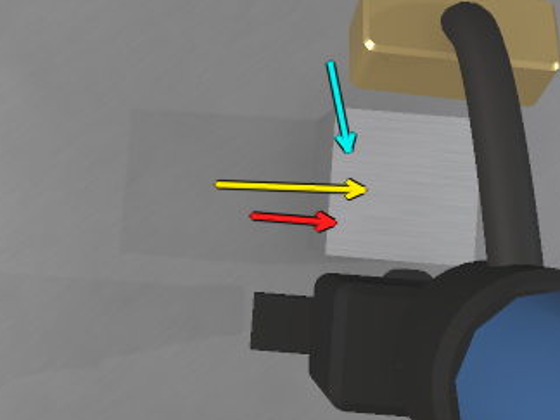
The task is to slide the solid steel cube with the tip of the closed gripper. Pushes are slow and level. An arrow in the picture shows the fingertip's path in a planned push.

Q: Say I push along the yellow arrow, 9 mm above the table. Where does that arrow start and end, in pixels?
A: From [218, 184] to [362, 189]

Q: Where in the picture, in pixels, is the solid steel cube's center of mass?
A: [389, 188]

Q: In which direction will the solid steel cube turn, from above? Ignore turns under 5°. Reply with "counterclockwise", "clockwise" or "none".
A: none
